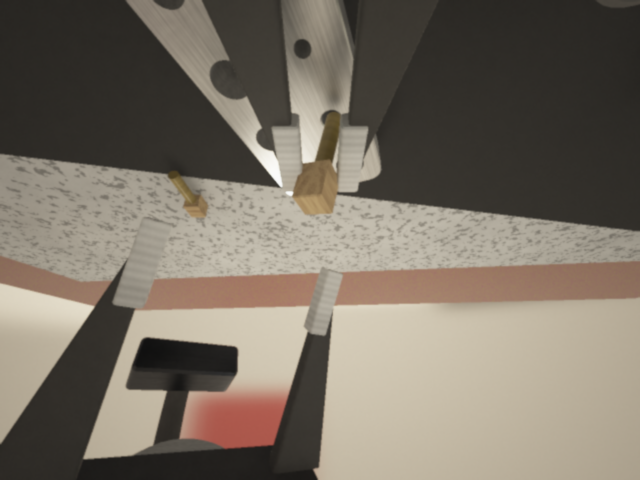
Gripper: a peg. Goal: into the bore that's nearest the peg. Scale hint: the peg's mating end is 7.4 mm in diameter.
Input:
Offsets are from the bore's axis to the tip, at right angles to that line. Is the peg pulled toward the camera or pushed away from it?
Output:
pulled
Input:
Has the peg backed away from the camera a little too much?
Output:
No
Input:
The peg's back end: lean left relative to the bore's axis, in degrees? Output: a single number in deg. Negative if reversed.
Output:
12
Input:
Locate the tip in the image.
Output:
(334, 119)
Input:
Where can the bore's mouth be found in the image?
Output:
(331, 119)
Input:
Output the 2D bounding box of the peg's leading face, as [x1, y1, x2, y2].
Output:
[326, 112, 342, 126]
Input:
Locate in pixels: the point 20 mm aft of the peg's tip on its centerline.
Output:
(326, 152)
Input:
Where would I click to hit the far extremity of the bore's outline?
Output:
(331, 128)
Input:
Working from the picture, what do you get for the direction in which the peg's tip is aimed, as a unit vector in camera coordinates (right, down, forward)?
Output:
[0.20, -0.88, 0.43]
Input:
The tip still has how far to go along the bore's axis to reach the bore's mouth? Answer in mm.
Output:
5.9 mm
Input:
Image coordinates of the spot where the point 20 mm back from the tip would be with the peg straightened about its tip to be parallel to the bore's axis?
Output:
(335, 153)
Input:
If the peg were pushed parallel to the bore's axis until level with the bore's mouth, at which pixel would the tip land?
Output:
(334, 110)
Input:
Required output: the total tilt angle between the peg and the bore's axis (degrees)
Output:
12
